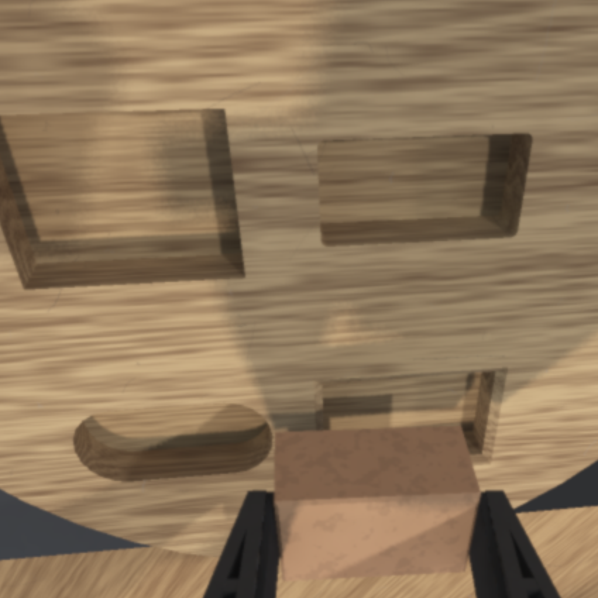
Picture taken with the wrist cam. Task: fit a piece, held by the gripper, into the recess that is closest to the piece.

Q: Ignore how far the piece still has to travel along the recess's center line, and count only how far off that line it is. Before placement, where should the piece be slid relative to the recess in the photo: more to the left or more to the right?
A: It should be slid more to the right.

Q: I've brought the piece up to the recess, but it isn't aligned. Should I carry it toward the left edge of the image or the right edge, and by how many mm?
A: The right edge, 12 mm

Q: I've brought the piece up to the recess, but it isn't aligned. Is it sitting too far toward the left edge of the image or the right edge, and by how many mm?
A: The left edge, 12 mm

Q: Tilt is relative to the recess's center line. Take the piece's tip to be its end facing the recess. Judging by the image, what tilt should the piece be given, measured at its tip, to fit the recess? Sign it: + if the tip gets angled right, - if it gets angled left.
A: -3°

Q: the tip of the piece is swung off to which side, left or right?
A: right
